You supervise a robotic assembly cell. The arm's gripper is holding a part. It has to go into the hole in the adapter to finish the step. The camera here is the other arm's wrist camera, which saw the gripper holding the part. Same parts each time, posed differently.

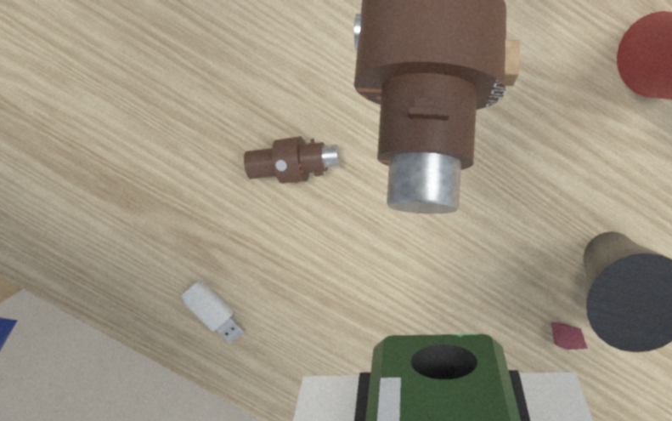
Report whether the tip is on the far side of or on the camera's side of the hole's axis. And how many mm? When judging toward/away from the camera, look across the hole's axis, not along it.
Camera's side, 3.7 mm
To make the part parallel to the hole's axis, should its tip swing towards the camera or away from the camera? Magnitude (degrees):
Away, 28°
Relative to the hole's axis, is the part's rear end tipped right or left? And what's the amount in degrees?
Right, 4°
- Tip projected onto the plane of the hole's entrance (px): x=424, y=372

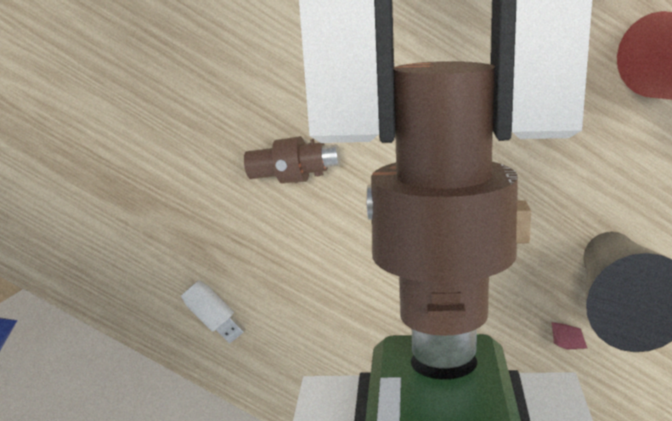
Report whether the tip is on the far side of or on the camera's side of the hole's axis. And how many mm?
0.0 mm
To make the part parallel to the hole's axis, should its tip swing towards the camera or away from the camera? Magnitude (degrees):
0°
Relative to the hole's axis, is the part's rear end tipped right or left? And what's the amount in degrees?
0°
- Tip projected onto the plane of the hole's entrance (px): x=444, y=361
